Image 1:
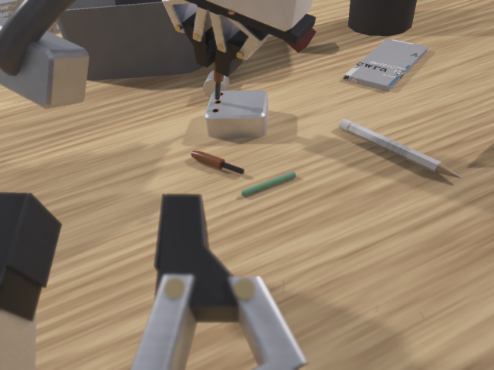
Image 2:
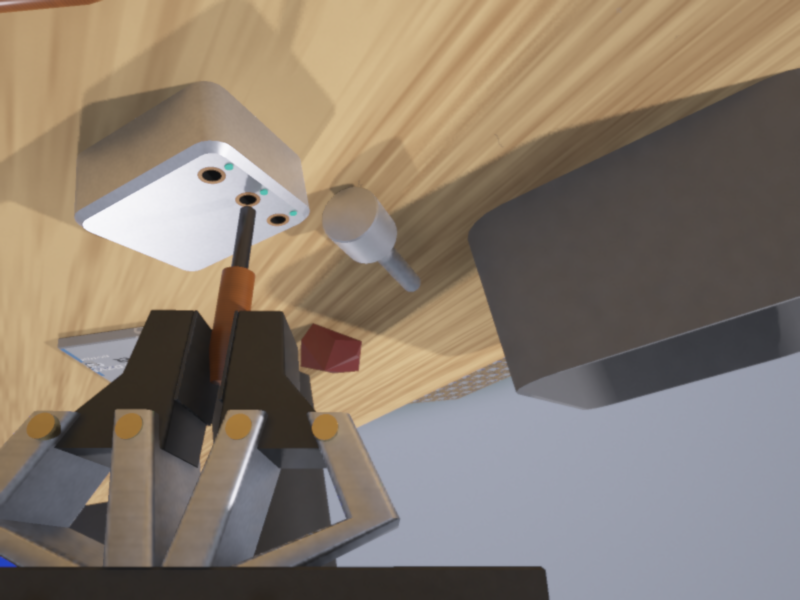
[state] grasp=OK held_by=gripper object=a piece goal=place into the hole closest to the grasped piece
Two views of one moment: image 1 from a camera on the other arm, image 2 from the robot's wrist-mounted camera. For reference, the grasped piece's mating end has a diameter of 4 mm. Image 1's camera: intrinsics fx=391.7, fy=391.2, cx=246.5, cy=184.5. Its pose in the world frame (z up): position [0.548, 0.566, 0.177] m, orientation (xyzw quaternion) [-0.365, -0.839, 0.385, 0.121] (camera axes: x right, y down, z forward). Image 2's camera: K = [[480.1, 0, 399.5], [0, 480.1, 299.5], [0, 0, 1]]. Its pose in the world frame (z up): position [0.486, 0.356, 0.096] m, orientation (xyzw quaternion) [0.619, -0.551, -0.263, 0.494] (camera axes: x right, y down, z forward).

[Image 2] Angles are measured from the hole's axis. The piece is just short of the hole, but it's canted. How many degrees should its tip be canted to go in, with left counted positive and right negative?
+12.5°
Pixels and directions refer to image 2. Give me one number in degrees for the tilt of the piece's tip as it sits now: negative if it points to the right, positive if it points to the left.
-12.5°
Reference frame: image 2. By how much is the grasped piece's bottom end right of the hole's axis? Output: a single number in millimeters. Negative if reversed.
-0.1
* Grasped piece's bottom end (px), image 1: (217, 99)
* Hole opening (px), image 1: (218, 102)
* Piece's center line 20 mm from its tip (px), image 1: (218, 77)
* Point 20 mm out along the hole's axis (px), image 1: (214, 78)
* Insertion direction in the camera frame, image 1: [0.08, 0.73, 0.67]
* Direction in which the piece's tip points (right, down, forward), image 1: [-0.11, 0.65, 0.76]
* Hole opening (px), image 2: (247, 199)
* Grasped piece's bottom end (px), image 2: (248, 208)
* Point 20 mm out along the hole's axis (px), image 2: (256, 269)
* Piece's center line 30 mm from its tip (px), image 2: (231, 321)
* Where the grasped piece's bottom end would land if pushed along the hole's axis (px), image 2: (247, 198)
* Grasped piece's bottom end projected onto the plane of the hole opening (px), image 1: (217, 102)
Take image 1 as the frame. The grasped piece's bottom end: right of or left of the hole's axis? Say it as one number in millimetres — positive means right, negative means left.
-0.3
